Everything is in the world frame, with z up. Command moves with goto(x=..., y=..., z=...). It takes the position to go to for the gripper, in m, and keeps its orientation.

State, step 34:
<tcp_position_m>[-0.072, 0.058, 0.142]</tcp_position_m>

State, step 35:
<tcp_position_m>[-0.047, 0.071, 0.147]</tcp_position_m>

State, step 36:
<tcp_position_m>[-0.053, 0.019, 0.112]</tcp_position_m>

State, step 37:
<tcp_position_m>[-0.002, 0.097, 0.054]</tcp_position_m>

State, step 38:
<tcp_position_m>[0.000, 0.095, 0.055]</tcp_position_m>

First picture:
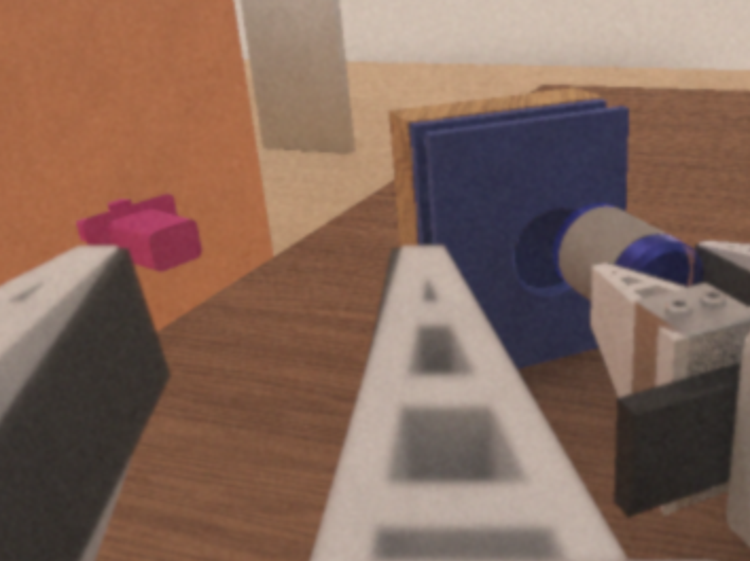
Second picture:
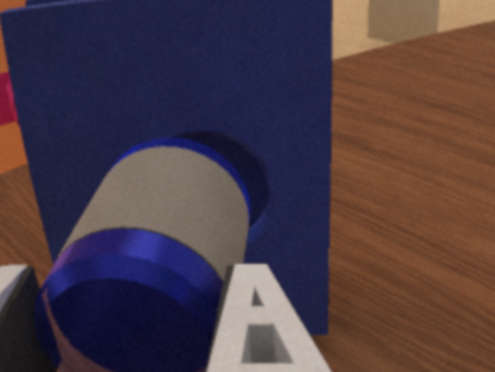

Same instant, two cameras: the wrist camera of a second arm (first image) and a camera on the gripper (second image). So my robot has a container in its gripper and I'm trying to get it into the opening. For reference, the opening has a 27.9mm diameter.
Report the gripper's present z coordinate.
0.055
